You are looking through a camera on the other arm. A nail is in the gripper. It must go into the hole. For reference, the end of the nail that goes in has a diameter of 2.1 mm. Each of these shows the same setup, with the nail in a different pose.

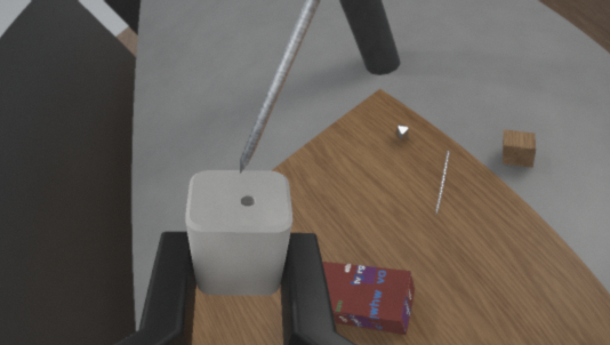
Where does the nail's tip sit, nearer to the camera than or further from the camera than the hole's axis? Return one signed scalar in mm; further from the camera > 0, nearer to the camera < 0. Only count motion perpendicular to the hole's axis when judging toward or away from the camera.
-2.8
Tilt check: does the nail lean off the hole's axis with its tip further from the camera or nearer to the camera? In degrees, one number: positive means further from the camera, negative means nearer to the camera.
-7
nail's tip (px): x=240, y=172
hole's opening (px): x=247, y=200

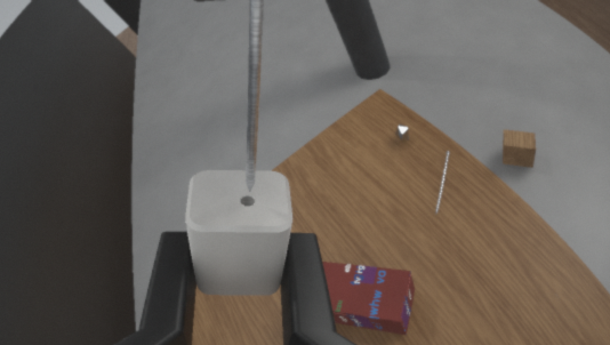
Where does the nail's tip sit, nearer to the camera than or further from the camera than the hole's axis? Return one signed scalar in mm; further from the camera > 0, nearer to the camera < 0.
0.1
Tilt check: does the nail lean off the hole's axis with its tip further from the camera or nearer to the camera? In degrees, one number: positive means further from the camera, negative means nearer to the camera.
0
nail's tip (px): x=249, y=191
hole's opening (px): x=247, y=200

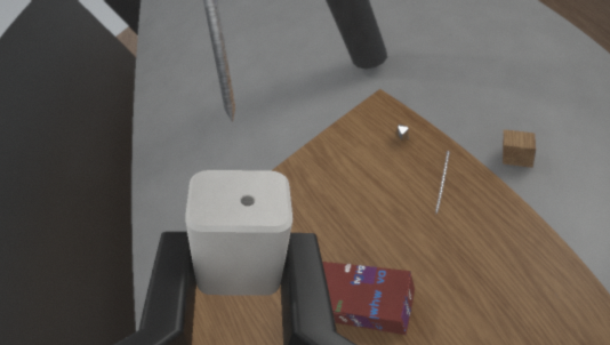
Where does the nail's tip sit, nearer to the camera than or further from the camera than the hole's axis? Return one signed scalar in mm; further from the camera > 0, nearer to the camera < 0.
-0.1
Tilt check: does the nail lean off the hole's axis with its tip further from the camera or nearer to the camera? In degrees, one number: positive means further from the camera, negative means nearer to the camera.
1
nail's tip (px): x=232, y=121
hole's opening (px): x=247, y=200

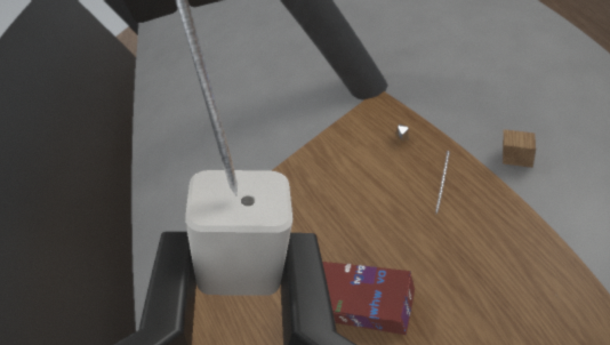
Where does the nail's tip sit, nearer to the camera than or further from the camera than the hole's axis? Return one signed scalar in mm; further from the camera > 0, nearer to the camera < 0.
-0.5
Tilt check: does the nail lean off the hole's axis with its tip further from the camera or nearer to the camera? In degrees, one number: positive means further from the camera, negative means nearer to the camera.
-13
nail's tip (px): x=236, y=196
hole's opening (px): x=247, y=200

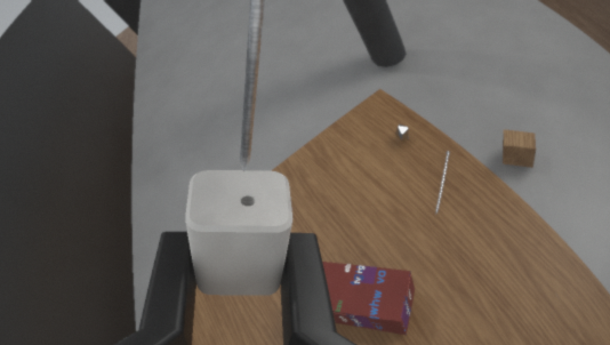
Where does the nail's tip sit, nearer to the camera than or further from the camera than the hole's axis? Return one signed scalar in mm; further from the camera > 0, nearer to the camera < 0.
-1.2
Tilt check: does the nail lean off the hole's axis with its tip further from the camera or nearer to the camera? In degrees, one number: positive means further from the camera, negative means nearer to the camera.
0
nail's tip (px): x=244, y=171
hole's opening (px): x=247, y=200

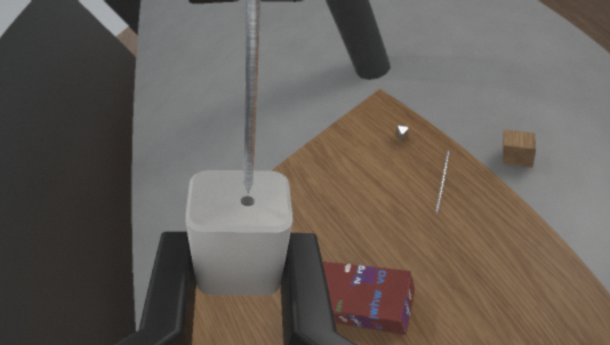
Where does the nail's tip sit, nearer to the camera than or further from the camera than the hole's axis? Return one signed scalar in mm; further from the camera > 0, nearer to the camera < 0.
0.0
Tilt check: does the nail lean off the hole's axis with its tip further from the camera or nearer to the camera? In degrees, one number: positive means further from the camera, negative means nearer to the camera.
0
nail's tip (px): x=248, y=193
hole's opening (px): x=247, y=200

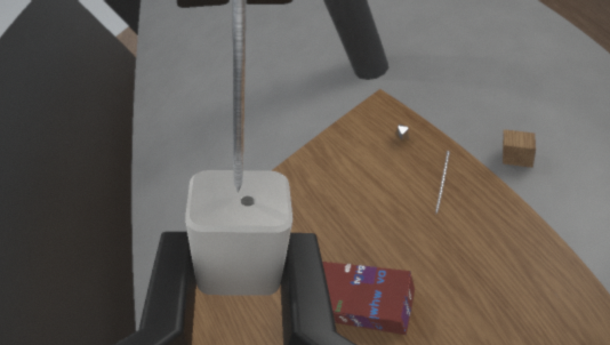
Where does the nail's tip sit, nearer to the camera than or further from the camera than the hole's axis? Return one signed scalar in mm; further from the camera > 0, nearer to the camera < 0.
1.2
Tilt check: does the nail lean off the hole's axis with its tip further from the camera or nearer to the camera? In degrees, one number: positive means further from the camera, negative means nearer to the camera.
0
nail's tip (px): x=238, y=191
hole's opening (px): x=247, y=200

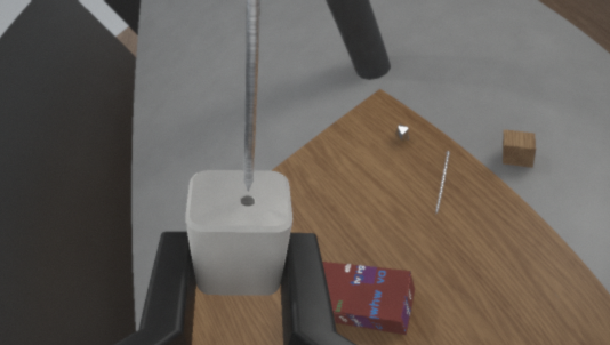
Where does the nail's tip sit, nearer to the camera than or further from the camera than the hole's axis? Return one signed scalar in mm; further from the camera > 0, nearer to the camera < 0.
0.0
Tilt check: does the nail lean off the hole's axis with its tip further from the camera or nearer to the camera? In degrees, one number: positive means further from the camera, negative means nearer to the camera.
0
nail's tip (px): x=248, y=190
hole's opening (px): x=247, y=200
